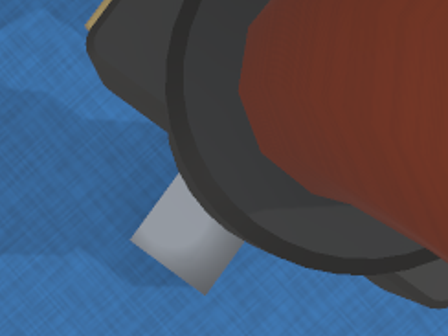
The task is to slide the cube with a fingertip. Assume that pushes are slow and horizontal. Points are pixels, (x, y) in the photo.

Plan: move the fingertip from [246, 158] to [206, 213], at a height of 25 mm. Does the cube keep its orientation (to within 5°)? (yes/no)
yes
